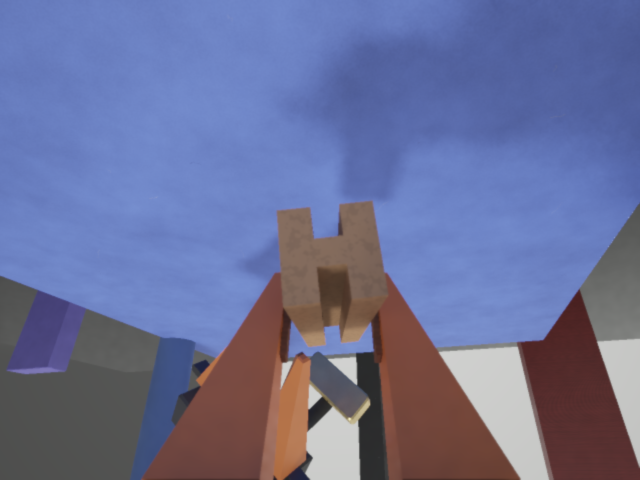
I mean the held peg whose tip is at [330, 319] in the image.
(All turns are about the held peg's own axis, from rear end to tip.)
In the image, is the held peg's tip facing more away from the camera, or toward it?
Away
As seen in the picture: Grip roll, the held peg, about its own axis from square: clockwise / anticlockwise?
Anticlockwise
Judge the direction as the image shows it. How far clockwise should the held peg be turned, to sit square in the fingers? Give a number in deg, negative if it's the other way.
6
